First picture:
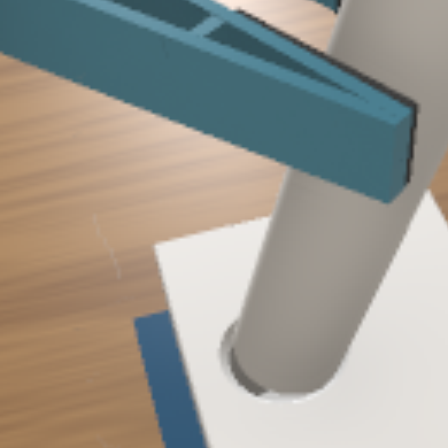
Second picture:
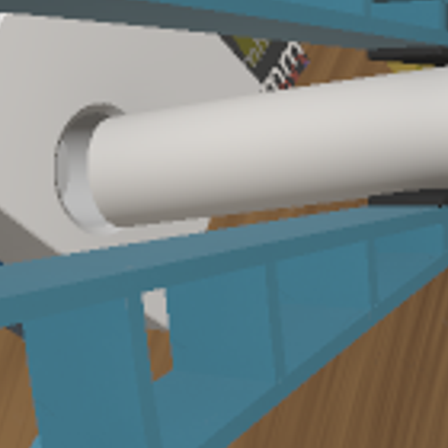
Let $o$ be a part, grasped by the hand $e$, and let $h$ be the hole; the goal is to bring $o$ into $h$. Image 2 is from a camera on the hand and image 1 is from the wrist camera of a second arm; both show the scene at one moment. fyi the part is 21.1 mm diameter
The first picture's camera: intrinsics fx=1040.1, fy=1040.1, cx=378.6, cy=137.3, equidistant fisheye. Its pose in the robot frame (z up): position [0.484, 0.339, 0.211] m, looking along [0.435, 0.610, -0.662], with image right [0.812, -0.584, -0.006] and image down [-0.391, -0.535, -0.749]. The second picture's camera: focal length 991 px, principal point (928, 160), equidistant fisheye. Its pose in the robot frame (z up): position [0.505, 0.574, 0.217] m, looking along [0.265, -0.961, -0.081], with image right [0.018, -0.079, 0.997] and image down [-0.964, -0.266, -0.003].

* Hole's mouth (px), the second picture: (102, 169)
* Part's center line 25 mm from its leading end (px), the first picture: (317, 272)
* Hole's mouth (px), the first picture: (284, 350)
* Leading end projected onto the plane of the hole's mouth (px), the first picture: (288, 356)
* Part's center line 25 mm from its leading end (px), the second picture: (219, 157)
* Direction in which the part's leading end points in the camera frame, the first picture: [-0.27, 0.66, 0.70]
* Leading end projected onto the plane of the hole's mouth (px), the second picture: (108, 172)
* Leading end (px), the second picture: (117, 172)
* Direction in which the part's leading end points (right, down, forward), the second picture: [-0.97, 0.11, -0.19]
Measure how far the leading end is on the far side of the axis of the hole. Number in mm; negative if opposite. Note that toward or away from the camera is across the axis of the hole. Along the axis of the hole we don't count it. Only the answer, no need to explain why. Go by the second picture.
1.8
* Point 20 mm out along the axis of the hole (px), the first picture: (275, 283)
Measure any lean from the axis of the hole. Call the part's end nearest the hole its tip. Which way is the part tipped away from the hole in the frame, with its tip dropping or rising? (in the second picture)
dropping
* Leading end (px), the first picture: (287, 346)
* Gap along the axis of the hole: 3.2 mm
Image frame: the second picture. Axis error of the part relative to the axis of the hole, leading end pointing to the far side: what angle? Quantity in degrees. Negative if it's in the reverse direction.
-16
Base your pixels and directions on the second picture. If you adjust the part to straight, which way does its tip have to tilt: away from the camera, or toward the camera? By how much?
Away from the camera, 16 degrees
